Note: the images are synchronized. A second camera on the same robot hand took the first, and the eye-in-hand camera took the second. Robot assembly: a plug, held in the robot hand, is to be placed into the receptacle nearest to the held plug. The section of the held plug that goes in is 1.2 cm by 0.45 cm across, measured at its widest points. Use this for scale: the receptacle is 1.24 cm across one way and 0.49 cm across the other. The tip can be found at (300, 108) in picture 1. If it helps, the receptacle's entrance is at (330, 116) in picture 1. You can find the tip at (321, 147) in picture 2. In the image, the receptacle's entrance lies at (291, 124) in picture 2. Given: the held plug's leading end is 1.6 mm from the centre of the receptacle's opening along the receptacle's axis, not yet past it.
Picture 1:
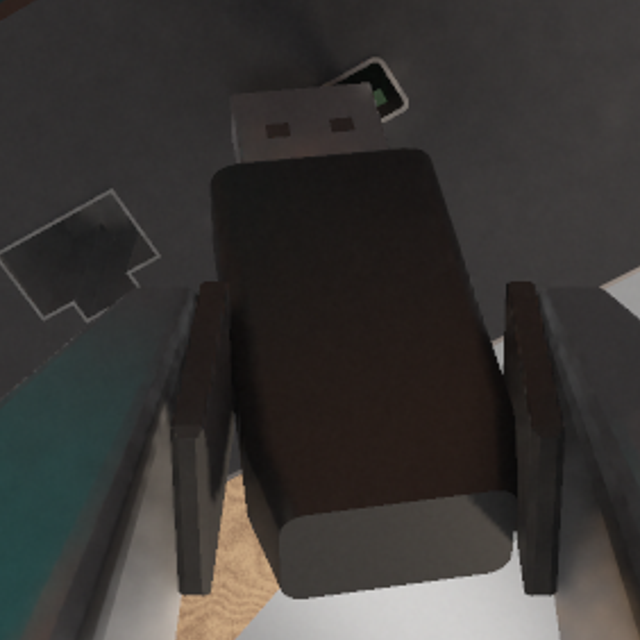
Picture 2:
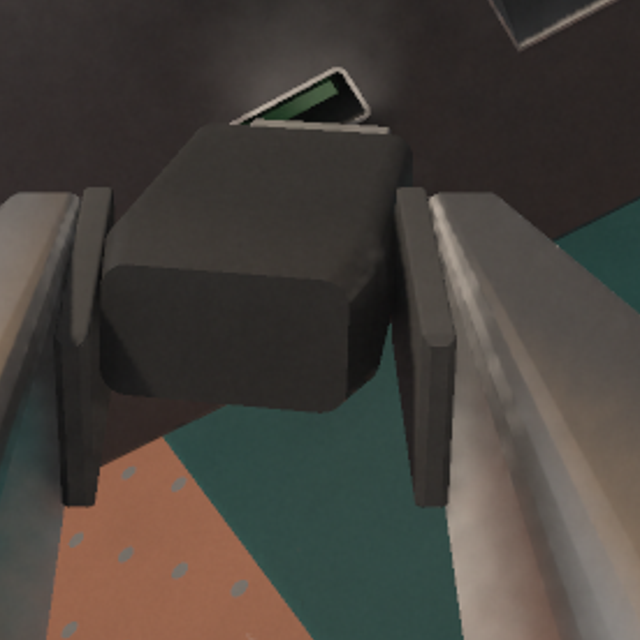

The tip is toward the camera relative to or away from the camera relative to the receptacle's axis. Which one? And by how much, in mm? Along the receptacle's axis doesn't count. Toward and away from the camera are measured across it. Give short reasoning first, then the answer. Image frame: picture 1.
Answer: Picture 1: tip at (300, 108), receptacle at (330, 116)
Picture 2: tip at (321, 147), receptacle at (291, 124)
Let g be the gap along the axis, d the offset away from picture 1's camera, and s the offset to the right in picture 1
s ≈ -2.6 mm
In picture 1 it looks -0.6 mm out along the axis: 0.4 g + 0.92 d + 0.02 s = -0.6
In picture 2 it looks 2.2 mm out along the axis: 0.46 g - 0.88 d - 0.12 s = 2.2
Solving: g = 1.6 mm, d = -1.3 mm
Answer: Toward, 1.3 mm
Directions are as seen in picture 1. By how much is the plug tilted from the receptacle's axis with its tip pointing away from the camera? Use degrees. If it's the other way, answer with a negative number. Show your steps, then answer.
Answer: Tip at (300, 108)
30 mm back along its center line: (359, 368)
If it were straight, that would be at (281, 286)
The difference has a component of 85.9 px away from the camera
At about 12.86 px/mm, that's 85.9 / 12.86 = 6.7 mm
Its back end leans asin(6.7 / 30) = 13° that way, so its tip points toward the camera
Answer: -13
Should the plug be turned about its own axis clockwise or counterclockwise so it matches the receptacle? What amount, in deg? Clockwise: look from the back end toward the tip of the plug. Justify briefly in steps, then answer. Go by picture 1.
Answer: Across its tip, its midline runs from (230, 114) to (369, 101)
Matched to the receptacle, that would run from (241, 141) to (360, 73)
So it's rolled about 31° clockwise
Answer: Counterclockwise, 31°
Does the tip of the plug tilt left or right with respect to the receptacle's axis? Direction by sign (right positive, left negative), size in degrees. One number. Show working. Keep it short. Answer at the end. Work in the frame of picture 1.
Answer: Tip at (300, 108)
30 mm back along its center line: (359, 368)
If it were straight, that would be at (281, 286)
The difference has a component of 84.4 px right
At about 14.74 px/mm, that's 84.4 / 14.74 = 5.7 mm
Its back end leans asin(5.7 / 30) = 11° that way, so its tip points left
Answer: -11
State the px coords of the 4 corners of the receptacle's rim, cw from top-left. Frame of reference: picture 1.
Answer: (255, 127), (377, 59), (406, 104), (284, 171)
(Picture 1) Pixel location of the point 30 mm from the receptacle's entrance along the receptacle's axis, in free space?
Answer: (320, 293)
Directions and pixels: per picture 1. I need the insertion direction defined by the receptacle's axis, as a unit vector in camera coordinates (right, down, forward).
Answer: [0.00, -0.33, 0.94]
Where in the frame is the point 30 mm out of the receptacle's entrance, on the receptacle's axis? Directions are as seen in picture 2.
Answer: (301, 327)
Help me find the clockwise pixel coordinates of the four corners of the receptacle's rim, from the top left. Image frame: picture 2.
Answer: (216, 134), (339, 69), (367, 113), (245, 177)
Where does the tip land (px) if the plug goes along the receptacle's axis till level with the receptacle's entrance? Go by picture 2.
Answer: (320, 139)
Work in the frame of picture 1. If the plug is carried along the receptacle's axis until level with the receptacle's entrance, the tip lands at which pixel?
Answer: (301, 100)
